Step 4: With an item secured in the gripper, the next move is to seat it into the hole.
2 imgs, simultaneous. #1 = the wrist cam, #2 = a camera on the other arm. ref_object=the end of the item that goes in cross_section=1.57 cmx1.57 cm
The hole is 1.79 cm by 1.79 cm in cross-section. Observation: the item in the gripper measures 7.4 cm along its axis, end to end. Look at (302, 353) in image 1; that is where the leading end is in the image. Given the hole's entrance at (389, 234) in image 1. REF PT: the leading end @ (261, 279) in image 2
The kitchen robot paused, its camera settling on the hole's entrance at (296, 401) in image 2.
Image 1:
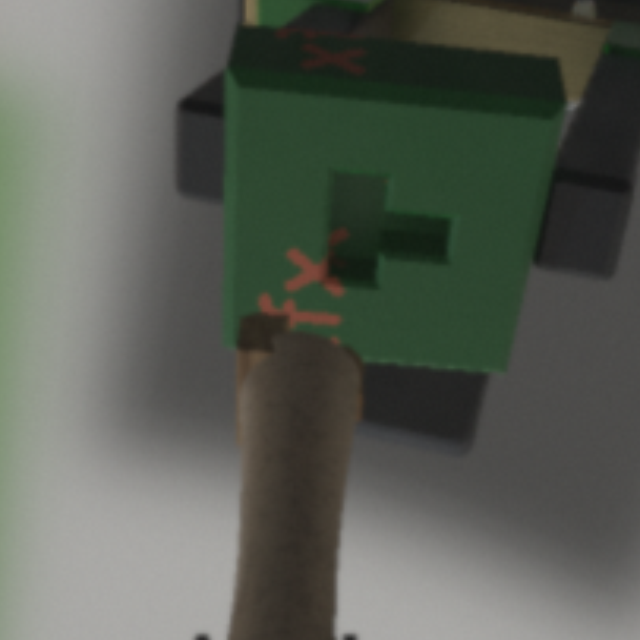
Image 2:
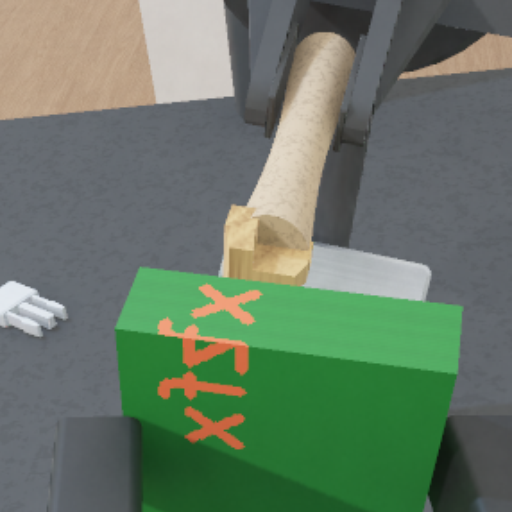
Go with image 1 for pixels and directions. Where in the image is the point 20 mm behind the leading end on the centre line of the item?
(295, 459)

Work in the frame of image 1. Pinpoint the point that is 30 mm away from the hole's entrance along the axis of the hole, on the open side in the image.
(387, 359)

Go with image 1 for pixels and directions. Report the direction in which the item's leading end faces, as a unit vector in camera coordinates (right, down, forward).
[0.01, -0.74, 0.67]

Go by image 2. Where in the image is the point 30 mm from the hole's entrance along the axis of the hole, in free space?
(321, 287)

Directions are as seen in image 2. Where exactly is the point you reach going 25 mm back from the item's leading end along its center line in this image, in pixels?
(285, 198)

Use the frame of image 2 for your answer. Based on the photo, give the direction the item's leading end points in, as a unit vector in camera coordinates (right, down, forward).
[-0.25, 0.76, -0.60]

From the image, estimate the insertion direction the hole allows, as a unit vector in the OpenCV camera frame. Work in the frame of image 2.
[-0.23, 0.74, -0.63]

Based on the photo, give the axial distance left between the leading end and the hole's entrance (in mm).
29.6 mm

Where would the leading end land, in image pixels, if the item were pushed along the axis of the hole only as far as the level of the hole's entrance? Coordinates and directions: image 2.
(230, 389)

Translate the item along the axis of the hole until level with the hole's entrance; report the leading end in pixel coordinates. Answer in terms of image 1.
(314, 230)

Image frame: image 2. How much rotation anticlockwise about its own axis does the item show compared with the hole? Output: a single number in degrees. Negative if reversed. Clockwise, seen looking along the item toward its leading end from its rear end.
1.3

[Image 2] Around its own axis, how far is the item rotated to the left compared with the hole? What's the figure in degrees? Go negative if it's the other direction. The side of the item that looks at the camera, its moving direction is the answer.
-1.3

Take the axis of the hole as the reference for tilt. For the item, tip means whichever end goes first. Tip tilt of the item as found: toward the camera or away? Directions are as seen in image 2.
As found, the tip is tilted 1.9° away from the camera.

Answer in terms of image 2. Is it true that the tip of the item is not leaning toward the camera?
Yes

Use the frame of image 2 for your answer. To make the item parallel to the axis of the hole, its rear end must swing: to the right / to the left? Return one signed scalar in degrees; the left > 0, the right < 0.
0.7

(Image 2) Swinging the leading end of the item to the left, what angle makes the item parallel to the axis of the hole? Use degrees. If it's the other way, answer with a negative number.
-0.7

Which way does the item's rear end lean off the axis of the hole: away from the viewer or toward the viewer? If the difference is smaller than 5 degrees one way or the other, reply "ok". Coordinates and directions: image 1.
ok

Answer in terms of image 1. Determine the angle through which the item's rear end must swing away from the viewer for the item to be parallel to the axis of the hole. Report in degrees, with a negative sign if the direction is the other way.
-1.9
